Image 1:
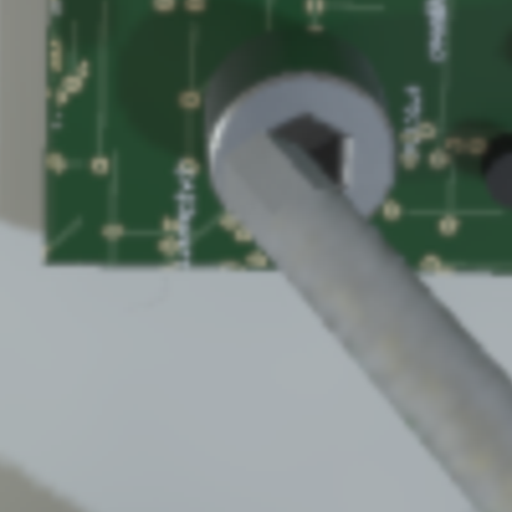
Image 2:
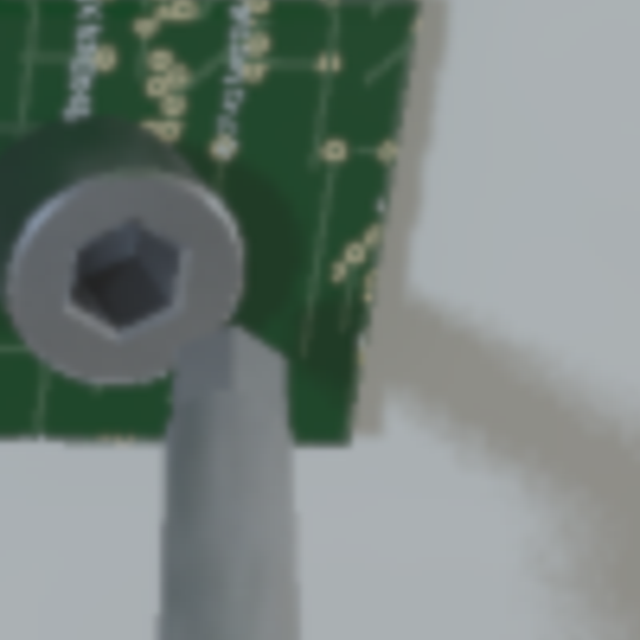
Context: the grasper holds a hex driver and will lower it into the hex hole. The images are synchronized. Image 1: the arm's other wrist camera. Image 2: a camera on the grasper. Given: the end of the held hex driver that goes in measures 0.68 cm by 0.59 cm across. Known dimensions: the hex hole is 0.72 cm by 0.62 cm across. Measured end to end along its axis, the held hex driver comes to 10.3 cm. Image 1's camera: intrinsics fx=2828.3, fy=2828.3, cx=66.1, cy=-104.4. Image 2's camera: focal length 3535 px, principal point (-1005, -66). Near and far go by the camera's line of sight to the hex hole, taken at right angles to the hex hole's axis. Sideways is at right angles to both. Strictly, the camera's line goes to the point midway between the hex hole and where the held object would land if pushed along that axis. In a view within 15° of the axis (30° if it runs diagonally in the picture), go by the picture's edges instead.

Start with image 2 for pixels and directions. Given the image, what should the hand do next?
Tilt the hex driver's rear end 13.4 degrees to the right and 12.7 degrees further from the camera, pivoting on its tip. Shift the hex driver 1.4 mm to the left and 4.6 mm nearer to the camera. Then guide it straight in.
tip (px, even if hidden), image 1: (258, 170)
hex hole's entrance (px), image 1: (303, 161)
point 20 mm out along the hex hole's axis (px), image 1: (326, 287)
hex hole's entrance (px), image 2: (127, 280)
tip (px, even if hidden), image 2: (227, 376)
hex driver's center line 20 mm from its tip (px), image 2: (228, 524)
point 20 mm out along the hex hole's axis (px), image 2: (238, 433)
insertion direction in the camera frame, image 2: [0.00, -0.32, 0.95]
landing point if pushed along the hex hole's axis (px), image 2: (187, 322)
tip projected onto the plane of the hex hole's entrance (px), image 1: (252, 127)
